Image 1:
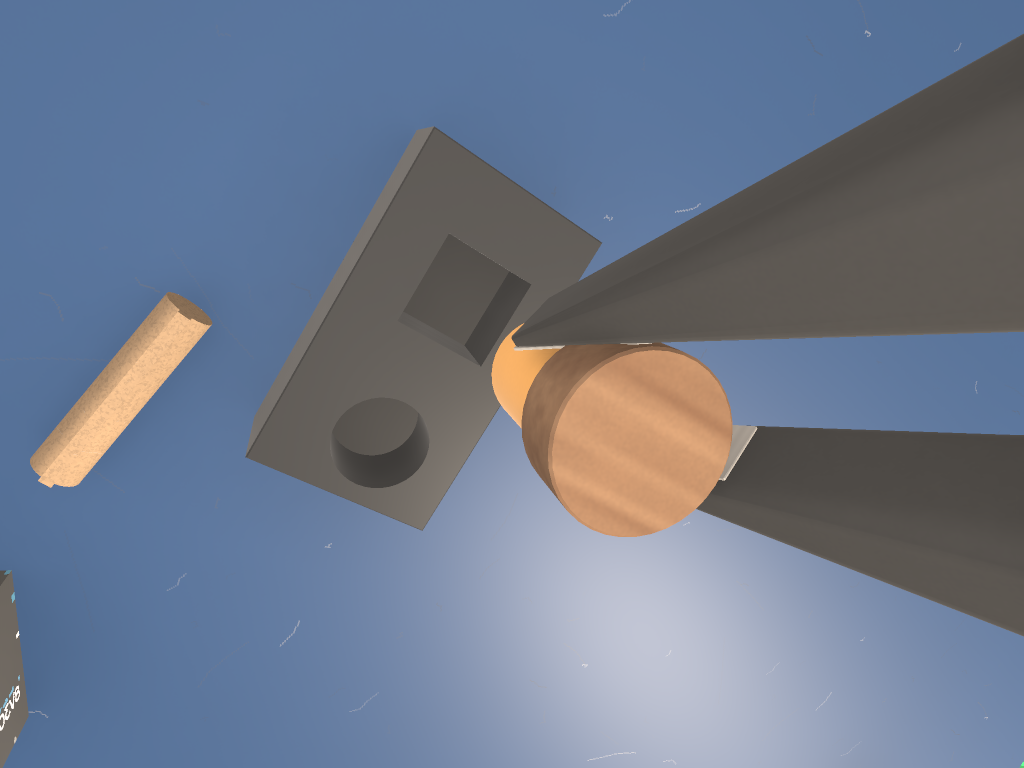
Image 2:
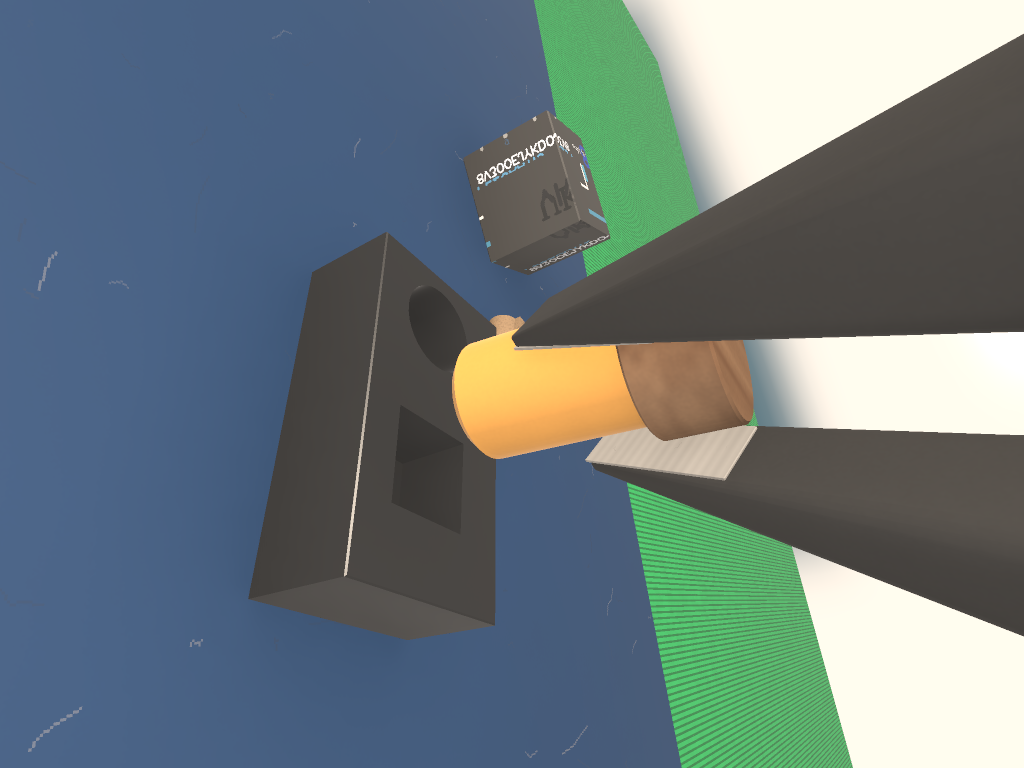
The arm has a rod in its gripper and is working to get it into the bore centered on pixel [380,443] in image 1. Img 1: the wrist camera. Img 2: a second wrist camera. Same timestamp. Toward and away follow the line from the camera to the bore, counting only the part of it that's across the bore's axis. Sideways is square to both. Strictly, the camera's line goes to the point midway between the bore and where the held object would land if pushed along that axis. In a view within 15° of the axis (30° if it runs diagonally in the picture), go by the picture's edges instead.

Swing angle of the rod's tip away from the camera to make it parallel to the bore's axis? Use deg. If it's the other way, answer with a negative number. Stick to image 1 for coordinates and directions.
-4
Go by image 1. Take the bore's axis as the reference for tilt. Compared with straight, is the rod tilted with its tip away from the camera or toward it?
It's tilted with its tip away from the camera.
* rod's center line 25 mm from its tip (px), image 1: (582, 399)
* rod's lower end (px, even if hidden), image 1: (542, 370)
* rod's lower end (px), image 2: (480, 402)
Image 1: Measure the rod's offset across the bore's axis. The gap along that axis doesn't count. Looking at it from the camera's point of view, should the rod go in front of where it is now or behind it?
behind
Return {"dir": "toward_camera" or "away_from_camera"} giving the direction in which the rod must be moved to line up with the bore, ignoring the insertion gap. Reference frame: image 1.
{"dir": "away_from_camera"}
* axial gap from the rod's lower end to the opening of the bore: 26.3 mm
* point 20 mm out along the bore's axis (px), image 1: (388, 477)
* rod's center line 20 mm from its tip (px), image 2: (566, 379)
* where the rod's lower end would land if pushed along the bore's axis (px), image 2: (386, 436)
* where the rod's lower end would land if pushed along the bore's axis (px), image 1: (511, 340)
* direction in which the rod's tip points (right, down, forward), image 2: [-0.86, 0.23, 0.46]
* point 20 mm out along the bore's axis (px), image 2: (499, 302)
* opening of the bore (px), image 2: (439, 328)
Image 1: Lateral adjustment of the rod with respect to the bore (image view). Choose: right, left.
Left
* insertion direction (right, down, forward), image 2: [-0.83, 0.30, 0.46]
